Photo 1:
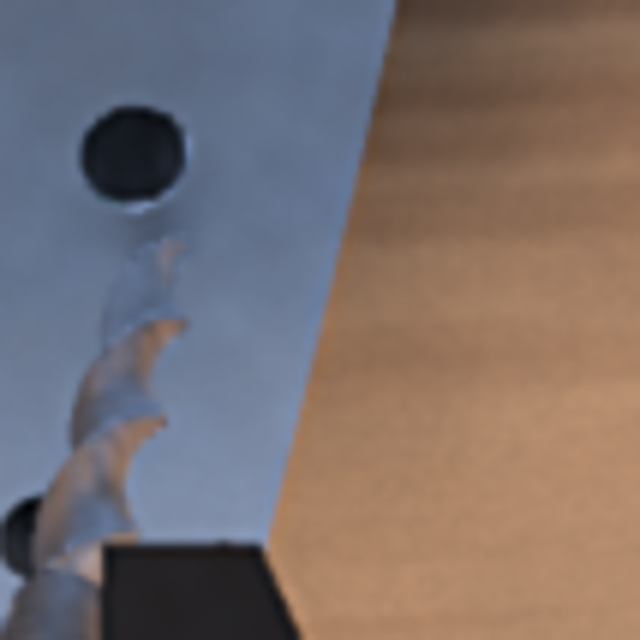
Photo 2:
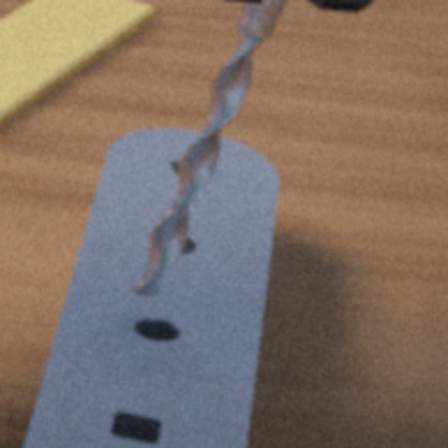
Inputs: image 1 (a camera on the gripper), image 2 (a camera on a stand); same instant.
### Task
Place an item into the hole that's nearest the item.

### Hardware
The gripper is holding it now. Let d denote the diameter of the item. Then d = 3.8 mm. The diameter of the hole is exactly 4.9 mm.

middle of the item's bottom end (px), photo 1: x=162, y=255
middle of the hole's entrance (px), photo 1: x=134, y=157
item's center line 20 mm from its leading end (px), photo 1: x=110, y=450
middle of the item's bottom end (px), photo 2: x=146, y=291
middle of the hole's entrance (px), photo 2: x=156, y=328
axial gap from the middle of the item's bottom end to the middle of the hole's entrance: 2.2 mm
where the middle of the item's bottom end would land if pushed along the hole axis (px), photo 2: x=142, y=308
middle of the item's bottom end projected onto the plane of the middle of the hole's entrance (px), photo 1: x=159, y=238
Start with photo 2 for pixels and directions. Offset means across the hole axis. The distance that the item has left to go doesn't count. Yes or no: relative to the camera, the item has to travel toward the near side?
Yes
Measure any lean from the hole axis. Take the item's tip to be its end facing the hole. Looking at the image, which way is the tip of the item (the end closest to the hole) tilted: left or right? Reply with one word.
left
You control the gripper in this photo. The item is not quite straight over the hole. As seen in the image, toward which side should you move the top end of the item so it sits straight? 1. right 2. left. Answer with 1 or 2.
2
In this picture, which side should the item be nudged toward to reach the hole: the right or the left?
It should be nudged toward the right.
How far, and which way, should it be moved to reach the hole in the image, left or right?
1.9 mm right
